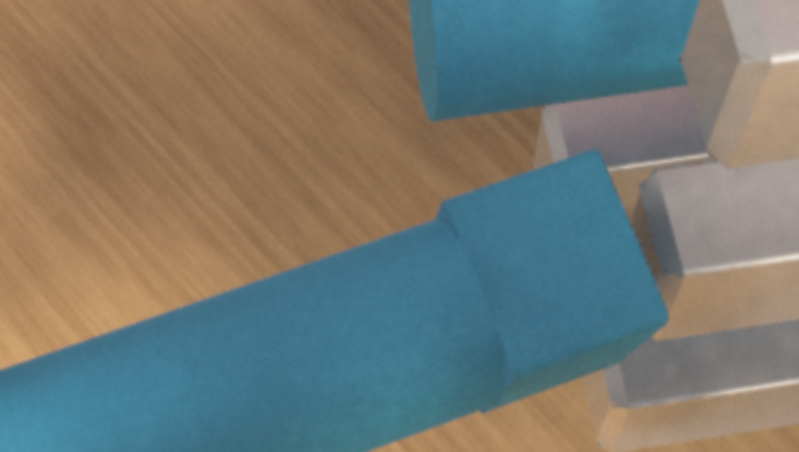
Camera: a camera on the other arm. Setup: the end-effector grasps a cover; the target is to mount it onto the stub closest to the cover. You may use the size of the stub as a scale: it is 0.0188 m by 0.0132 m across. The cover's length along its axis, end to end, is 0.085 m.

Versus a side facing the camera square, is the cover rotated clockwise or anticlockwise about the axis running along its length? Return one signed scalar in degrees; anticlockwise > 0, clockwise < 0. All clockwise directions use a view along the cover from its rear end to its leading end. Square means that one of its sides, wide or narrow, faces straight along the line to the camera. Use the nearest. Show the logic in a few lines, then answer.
Across its leading end, its midline runs from [574, 180] to [643, 344]
Square to the camera, that would run from [577, 177] to [639, 345]
So it's rolled about 9° anticlockwise
So: 9
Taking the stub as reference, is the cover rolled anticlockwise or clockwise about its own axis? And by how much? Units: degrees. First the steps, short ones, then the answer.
Across its leading end, its midline runs from [574, 180] to [643, 344]
Matched to the stub, that would run from [571, 187] to [647, 338]
So it's rolled about 12° clockwise
So: 12° clockwise
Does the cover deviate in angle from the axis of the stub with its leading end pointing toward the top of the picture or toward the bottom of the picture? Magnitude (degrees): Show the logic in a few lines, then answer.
Leading end at [608, 261]
50 mm back along its center line: [183, 413]
If it were straight, that would be at [163, 327]
The difference has a component of 86.6 px toward the bottom of the picture
At about 9.24 px/mm, that's 86.6 / 9.24 = 9.4 mm
Its rear end leans asin(9.4 / 50) = 11° that way, so its leading end points toward the top of the picture
So: 11° up
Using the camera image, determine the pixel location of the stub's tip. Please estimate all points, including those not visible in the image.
[640, 259]
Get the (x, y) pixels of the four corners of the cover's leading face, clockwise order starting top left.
[598, 144], [673, 320], [618, 365], [554, 211]
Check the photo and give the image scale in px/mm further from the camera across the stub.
2.0
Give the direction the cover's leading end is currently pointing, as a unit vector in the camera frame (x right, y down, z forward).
[0.93, -0.32, 0.16]
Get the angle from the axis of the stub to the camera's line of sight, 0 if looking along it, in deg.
77
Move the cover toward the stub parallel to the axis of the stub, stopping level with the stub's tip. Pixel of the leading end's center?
[638, 256]
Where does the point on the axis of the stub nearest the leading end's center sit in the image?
[610, 264]
